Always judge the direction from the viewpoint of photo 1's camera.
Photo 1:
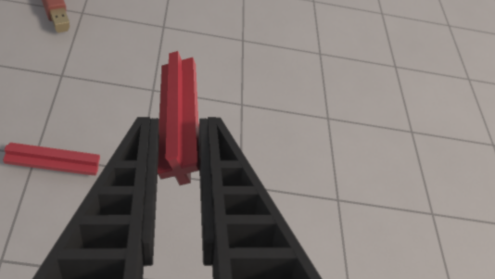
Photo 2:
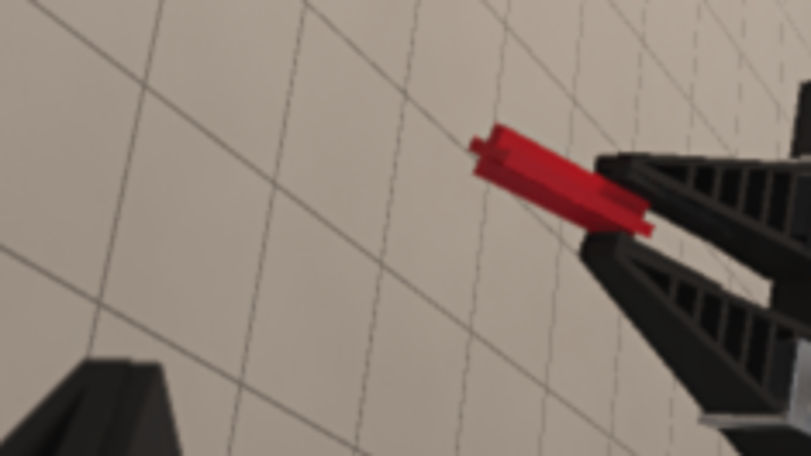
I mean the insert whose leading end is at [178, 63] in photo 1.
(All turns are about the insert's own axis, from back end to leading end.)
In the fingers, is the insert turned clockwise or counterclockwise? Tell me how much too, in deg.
Counterclockwise, 19 deg
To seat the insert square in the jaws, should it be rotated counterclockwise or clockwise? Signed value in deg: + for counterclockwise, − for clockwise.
-19
